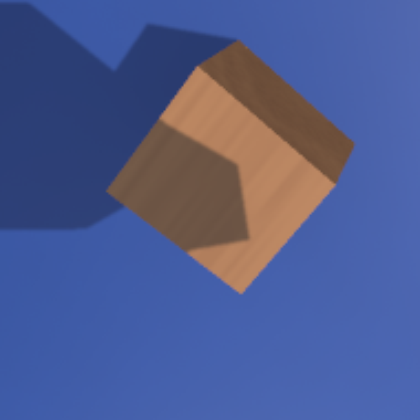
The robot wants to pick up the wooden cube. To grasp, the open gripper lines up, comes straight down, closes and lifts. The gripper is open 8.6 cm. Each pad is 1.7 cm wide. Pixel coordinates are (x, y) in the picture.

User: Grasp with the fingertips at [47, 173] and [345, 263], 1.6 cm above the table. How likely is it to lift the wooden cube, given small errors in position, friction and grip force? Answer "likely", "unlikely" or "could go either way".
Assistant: unlikely
